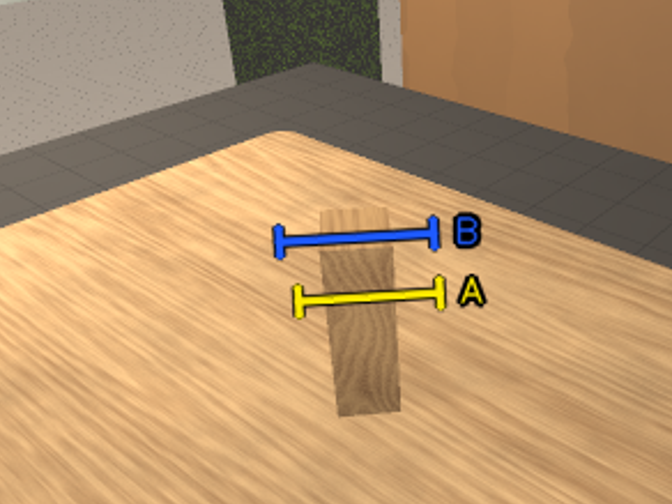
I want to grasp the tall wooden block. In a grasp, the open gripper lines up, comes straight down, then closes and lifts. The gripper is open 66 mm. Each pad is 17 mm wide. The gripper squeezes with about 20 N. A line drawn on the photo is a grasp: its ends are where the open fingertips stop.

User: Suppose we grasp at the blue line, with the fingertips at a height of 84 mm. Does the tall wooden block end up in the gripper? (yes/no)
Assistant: yes
